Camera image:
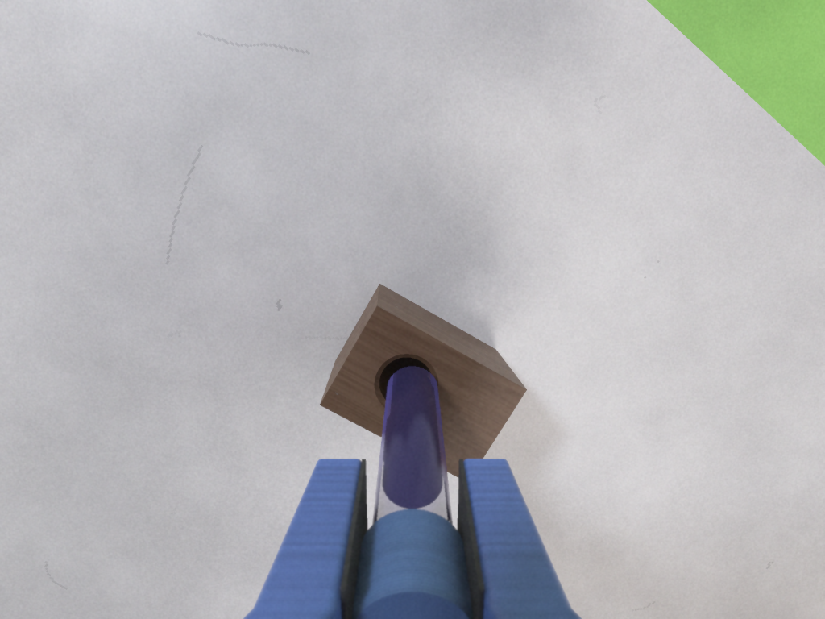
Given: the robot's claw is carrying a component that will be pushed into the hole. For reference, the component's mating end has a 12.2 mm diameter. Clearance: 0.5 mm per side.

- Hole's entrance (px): [406, 384]
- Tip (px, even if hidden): [412, 388]
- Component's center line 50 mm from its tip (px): [412, 530]
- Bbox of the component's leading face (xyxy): [389, 367, 435, 408]
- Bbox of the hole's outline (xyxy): [379, 358, 433, 410]
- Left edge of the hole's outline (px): [379, 388]
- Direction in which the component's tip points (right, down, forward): [0.00, -0.28, 0.96]
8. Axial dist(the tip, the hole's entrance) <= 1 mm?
Yes
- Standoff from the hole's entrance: 0.7 mm
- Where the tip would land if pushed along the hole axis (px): [412, 387]
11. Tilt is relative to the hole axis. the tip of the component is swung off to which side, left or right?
right
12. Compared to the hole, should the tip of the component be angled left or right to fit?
Left.
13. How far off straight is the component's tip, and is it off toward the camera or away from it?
5°, toward the camera
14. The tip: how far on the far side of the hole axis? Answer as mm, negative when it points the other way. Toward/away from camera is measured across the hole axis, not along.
0.7
